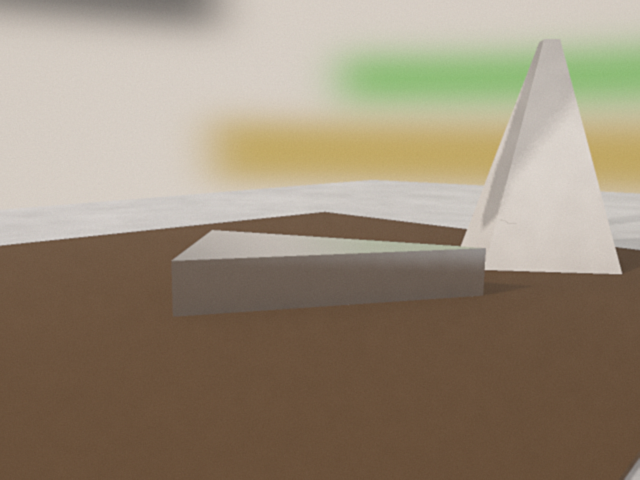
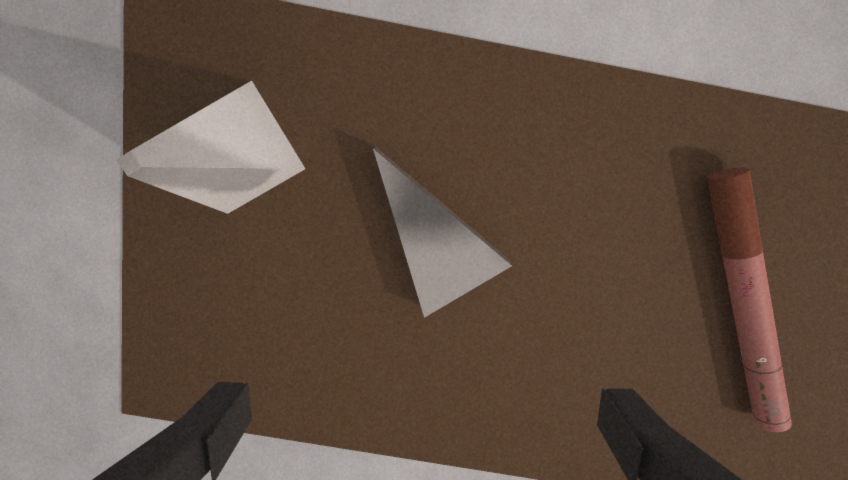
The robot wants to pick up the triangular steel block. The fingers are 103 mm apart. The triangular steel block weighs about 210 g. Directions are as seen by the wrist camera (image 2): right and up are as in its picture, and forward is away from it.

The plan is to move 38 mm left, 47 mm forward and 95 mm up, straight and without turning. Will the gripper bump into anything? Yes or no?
Yes

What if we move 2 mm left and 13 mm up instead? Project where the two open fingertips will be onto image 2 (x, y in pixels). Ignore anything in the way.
(242, 357) and (590, 363)

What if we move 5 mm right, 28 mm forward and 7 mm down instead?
(295, 392) and (581, 396)

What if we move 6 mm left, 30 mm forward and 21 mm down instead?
(267, 429) and (550, 434)

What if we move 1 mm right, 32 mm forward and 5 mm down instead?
(287, 382) and (567, 387)
